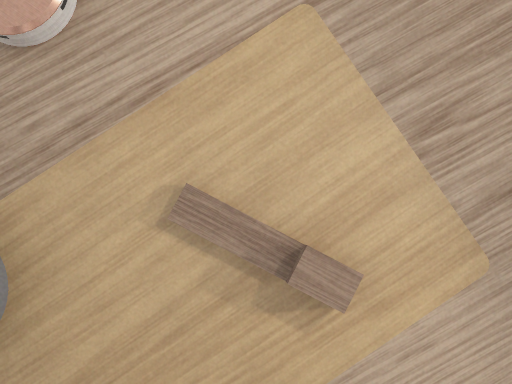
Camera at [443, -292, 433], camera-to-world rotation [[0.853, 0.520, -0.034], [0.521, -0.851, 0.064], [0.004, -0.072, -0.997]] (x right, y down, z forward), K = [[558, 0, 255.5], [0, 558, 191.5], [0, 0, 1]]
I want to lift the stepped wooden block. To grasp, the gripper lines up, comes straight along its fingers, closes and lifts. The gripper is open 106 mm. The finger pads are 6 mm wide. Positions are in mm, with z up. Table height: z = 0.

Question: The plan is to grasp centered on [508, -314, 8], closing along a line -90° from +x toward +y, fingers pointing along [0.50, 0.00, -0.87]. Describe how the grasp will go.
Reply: It's held firmly, and lifts cleanly.
